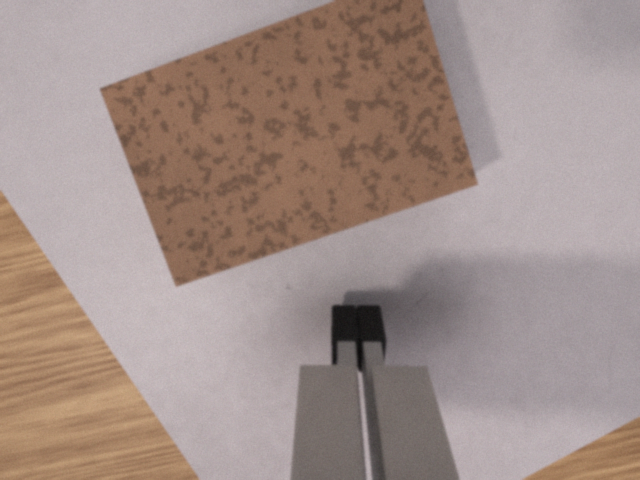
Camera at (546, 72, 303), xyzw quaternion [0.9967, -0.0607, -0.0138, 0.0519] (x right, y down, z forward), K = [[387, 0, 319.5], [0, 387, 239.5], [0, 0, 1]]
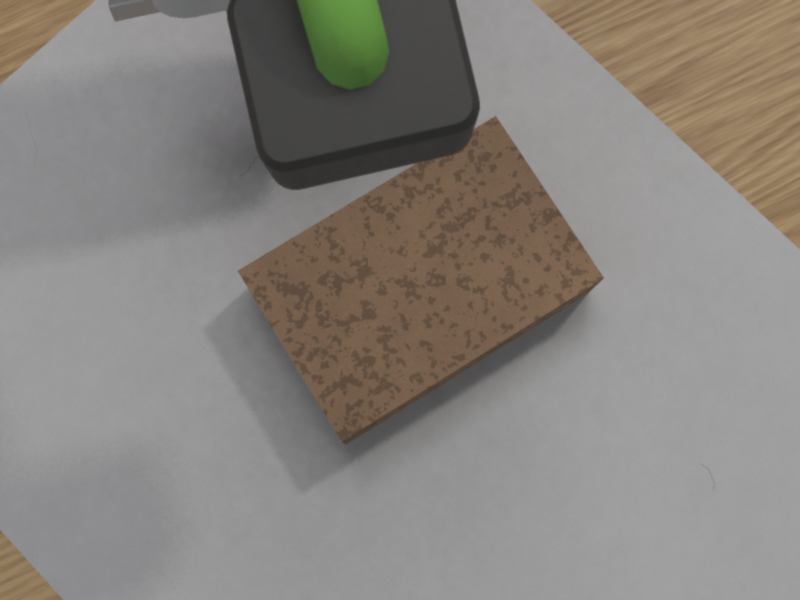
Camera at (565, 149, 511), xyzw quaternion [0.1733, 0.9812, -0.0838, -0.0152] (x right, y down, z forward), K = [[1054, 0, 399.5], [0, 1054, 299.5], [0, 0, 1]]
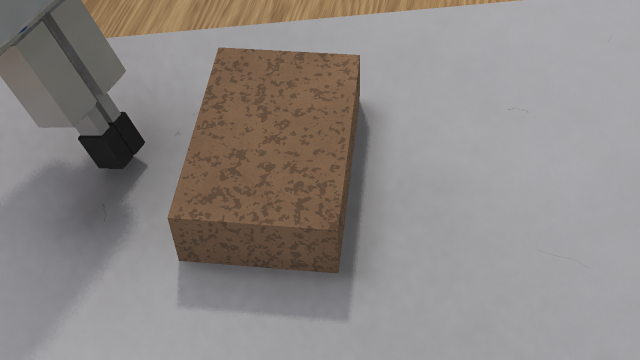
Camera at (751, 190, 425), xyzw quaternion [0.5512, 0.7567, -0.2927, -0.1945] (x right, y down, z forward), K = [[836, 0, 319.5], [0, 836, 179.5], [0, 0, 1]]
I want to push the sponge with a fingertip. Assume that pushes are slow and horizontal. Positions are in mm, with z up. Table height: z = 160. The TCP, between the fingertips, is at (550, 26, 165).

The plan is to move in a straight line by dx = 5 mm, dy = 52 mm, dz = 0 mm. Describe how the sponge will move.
It slides, and turns counterclockwise by about 15° (seen from above).

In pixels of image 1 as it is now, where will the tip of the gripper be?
(351, 175)

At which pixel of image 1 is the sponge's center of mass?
(293, 143)
